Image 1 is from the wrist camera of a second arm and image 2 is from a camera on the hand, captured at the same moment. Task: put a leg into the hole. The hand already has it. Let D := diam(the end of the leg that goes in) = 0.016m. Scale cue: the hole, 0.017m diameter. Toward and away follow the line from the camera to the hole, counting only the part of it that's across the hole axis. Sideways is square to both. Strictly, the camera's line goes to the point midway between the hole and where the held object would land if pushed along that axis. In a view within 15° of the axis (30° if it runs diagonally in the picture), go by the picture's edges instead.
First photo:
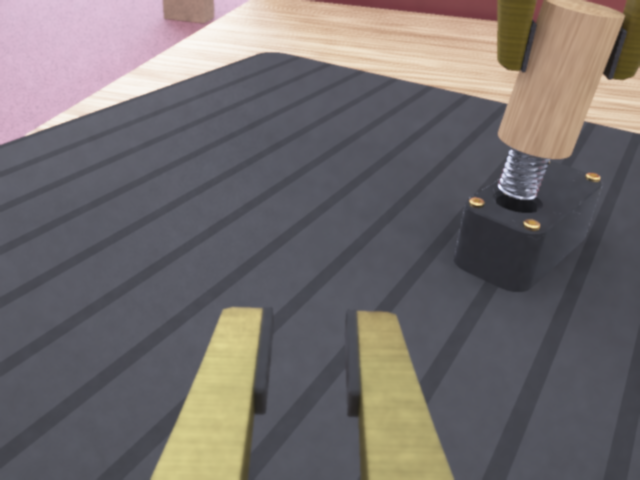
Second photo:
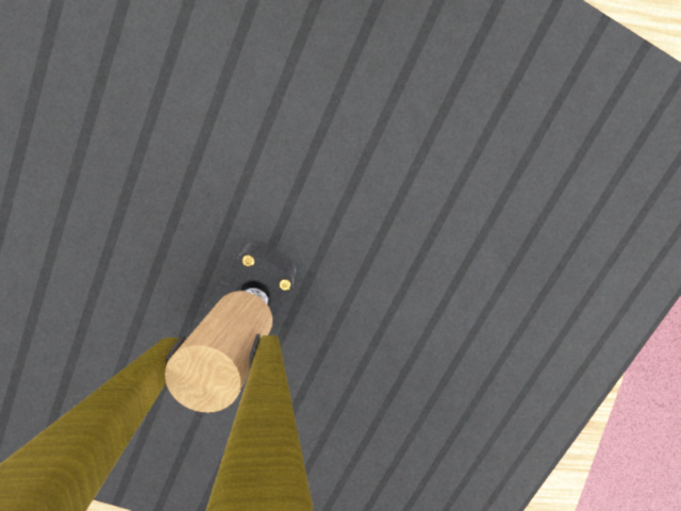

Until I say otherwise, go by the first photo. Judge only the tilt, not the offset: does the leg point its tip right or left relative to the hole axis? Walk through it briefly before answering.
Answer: Tip at (516, 191)
50 mm back along its center line: (560, 70)
If it were straight, that would be at (547, 68)
The difference has a component of 13.4 px right
At about 2.89 px/mm, that's 13.4 / 2.89 = 4.6 mm
Its rear end leans asin(4.6 / 50) = 5° that way, so its tip points left
So: left

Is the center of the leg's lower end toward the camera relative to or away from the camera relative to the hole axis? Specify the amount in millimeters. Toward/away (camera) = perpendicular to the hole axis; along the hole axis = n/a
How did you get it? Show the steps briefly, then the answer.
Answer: The first photo: tip at (516, 191), hole at (517, 200)
The second photo: tip at (254, 301), hole at (253, 296)
Let g be the gap along the axis, d the offset away from the first photo's camera, and s the offset to the right in the first photo
s ≈ -1.4 mm
In the first photo it looks 3.7 mm out along the axis: 0.9 g + 0.43 d = 3.7
In the second photo it looks 2.2 mm out along the axis: 0.4 g + 0.9 d + 0.14 s = 2.2
Solving: g = 3.6 mm, d = 1.1 mm
So: 1.1 mm away

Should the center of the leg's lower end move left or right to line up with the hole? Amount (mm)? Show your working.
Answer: Tip at (516, 191), hole at (517, 200)
Gap along the axis ≈ 3.5 mm
Pushed straight in, it lands at (514, 199)
Its miss has a component of 3.5 px left
Scale that way ≈ 2.57 px/mm
Offset = 3.5 / 2.57 = 1.4 mm
So: 1.4 mm right
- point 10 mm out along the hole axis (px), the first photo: (523, 178)
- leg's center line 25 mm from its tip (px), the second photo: (241, 321)
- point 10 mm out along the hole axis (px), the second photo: (250, 303)
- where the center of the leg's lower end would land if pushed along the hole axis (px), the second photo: (255, 299)
